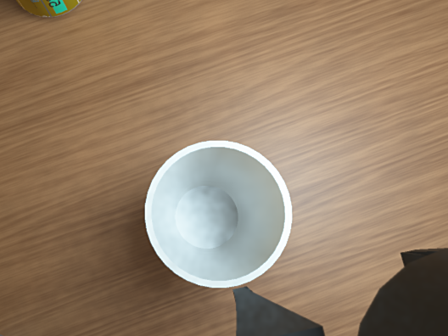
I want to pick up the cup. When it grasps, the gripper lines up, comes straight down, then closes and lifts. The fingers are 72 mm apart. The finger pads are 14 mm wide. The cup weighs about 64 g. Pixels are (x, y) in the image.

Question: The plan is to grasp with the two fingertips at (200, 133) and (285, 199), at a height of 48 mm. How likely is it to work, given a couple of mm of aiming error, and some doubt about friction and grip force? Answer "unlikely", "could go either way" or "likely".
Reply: unlikely
